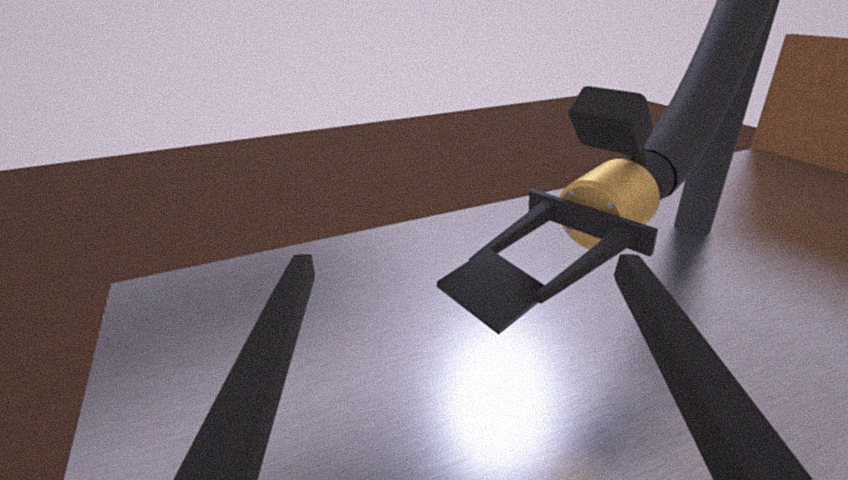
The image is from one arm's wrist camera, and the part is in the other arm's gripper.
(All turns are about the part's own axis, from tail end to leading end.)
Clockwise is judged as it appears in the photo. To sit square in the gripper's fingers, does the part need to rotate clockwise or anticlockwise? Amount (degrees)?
11° anticlockwise
